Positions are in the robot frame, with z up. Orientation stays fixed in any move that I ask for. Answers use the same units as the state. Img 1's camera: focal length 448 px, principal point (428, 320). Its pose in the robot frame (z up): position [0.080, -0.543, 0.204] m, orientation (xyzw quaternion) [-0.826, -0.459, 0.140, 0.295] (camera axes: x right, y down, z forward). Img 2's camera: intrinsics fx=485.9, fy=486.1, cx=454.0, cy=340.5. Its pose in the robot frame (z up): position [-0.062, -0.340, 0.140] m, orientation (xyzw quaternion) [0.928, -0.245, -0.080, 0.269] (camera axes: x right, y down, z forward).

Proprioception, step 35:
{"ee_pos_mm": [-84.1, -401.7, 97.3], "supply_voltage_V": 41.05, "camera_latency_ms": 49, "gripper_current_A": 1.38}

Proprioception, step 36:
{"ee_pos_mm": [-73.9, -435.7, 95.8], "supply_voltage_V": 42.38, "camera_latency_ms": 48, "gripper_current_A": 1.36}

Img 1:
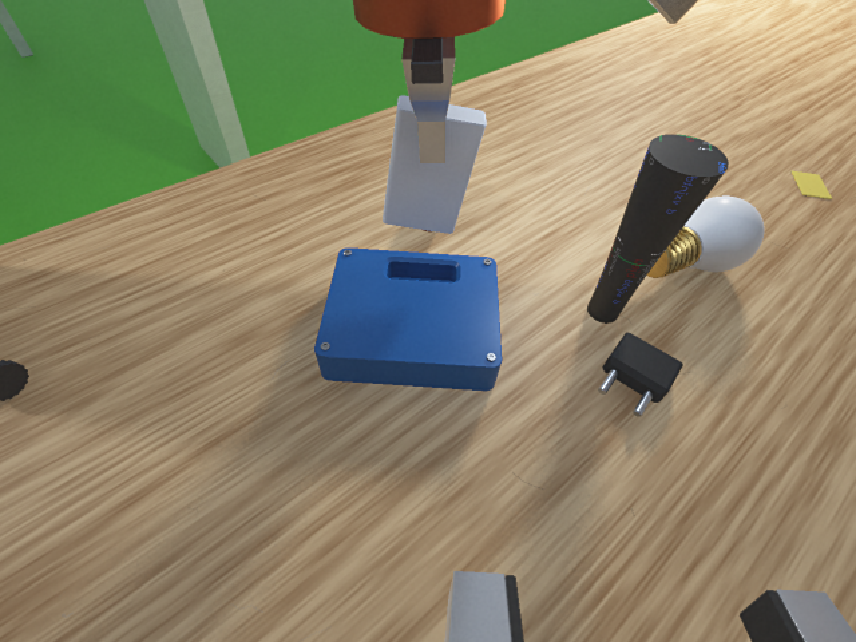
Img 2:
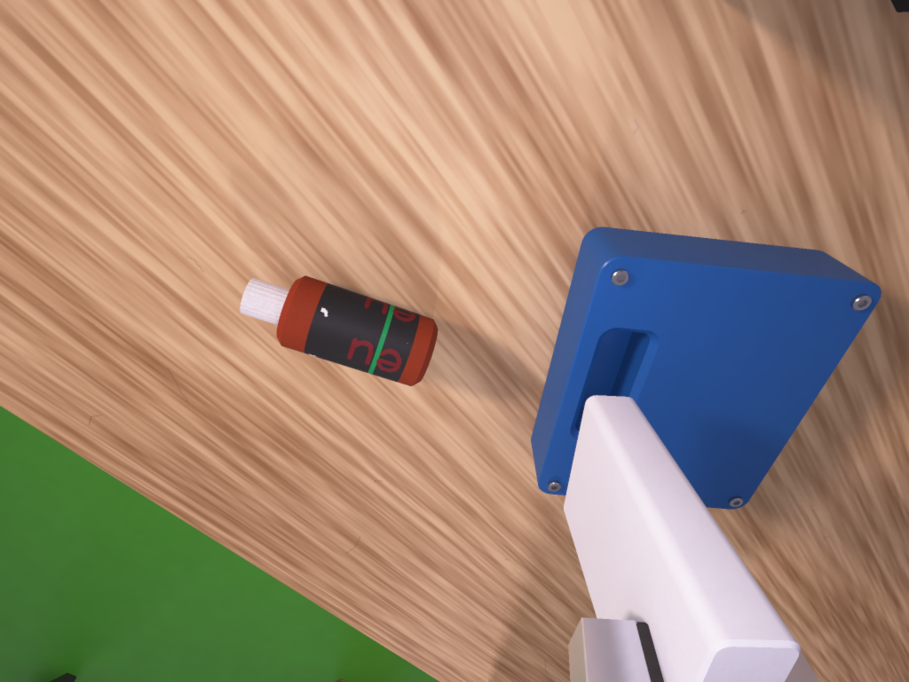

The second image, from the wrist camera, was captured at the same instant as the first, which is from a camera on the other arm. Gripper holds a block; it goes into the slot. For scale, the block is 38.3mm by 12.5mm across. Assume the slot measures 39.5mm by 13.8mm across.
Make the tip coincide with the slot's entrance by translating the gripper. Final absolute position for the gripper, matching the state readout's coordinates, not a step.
[-63.9, -438.7, 70.1]

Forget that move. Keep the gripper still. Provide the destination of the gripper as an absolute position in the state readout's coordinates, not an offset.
[-73.9, -435.7, 95.8]
